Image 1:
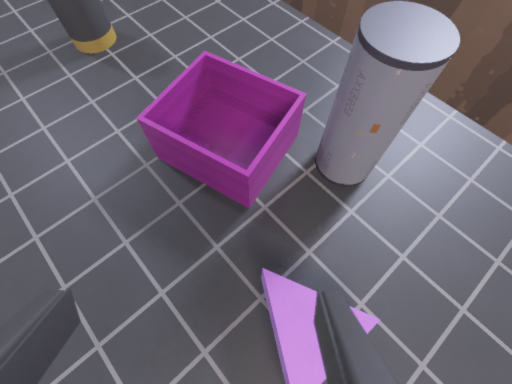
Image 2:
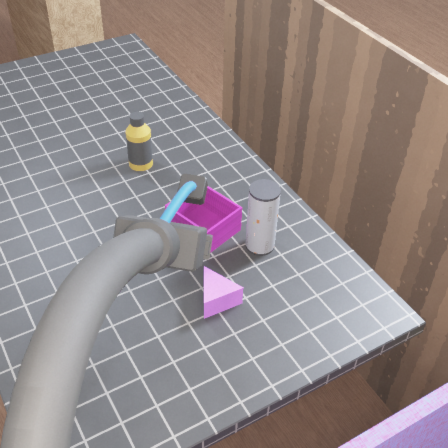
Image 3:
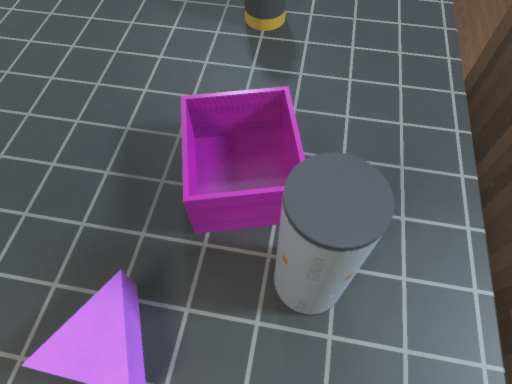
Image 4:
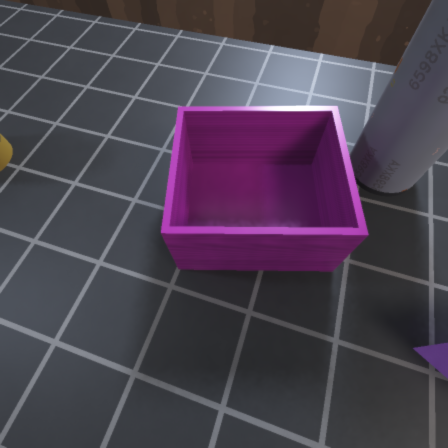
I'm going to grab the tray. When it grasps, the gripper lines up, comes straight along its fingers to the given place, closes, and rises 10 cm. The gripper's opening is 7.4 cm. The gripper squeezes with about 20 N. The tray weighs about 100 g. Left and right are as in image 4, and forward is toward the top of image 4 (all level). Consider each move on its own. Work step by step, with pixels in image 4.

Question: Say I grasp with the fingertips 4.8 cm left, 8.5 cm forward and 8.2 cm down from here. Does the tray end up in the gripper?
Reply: Open fingertips: [280, 276] and [397, 207]
Their height above the table: 5.7 cm
Way in: clear.
The fingers overlap it by 0.2 cm from their tips.
They meet a corner or a slope.
That's too steep for friction to hold.
Answer: No

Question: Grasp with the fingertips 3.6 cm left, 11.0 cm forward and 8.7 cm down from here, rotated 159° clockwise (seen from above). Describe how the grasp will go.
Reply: Open fingertips: [317, 249] and [382, 160]
Their height above the table: 5.1 cm
Way in: a finger hits the tray at [292, 228].
Answer: A finger hits the tray on the way in.
